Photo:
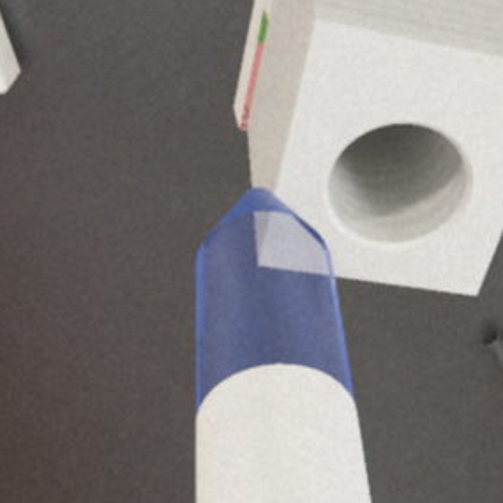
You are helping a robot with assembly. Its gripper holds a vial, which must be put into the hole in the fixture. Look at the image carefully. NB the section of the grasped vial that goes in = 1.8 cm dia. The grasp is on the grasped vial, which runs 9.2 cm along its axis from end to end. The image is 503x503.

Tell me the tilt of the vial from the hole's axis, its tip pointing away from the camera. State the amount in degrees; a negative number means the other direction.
0.0
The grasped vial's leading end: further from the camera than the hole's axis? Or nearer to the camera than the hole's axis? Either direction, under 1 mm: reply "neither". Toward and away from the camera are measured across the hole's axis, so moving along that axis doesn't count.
nearer
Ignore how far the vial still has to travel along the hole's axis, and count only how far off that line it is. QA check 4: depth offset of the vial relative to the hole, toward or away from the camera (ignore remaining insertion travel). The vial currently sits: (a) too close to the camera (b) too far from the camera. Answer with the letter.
a
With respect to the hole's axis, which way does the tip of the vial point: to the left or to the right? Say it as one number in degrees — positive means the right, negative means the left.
0.0
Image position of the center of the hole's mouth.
[398, 188]
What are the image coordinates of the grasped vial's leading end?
[259, 200]
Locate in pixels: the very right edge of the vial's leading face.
[274, 197]
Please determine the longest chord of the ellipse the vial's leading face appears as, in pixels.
32
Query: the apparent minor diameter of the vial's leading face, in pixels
26
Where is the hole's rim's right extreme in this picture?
[467, 177]
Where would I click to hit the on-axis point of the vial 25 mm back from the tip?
[268, 309]
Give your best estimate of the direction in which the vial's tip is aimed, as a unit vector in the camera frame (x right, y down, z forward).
[-0.15, -0.67, 0.73]
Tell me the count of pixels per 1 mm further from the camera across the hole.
5.7
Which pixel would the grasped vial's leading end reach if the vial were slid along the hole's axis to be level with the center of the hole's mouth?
[258, 195]
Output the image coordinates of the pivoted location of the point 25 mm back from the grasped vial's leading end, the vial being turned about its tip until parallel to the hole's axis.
[268, 309]
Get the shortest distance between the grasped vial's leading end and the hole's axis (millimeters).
20
